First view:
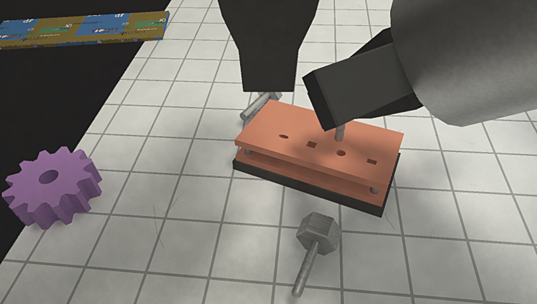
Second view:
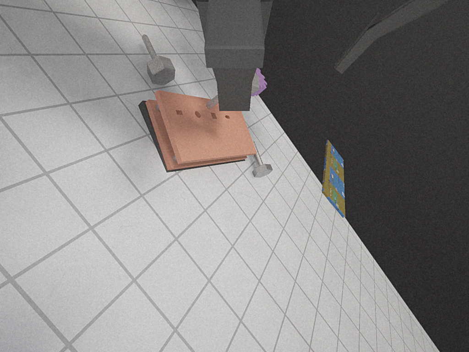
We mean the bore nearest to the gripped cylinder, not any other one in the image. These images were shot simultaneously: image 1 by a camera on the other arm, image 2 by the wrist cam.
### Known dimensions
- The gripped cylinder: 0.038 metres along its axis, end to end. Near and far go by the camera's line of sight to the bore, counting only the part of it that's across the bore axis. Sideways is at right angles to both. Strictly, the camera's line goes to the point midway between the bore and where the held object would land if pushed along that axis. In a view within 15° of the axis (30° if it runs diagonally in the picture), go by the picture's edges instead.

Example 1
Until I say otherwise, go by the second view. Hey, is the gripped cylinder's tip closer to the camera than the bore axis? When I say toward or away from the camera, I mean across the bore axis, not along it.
No
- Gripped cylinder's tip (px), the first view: (338, 140)
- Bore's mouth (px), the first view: (340, 152)
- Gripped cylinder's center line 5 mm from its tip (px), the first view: (339, 133)
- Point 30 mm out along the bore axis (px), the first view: (349, 104)
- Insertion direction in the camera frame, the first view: [-0.01, 0.77, 0.64]
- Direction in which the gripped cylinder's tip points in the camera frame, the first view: [-0.01, 0.77, 0.64]
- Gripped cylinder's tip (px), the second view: (207, 107)
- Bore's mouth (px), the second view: (197, 114)
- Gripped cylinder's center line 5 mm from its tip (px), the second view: (212, 103)
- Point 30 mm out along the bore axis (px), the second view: (229, 90)
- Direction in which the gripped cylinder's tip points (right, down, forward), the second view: [-0.72, 0.32, 0.61]
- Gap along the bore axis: 8 mm
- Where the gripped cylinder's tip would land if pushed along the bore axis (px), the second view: (199, 112)
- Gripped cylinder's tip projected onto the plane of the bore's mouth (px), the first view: (336, 153)
